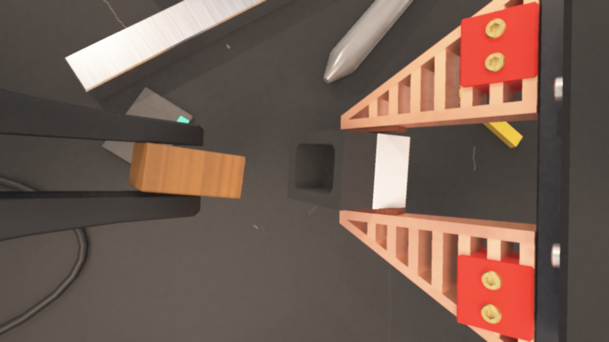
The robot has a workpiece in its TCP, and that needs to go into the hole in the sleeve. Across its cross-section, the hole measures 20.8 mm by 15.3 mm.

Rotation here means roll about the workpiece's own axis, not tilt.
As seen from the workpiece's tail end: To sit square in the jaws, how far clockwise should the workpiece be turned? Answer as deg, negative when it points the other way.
0.0
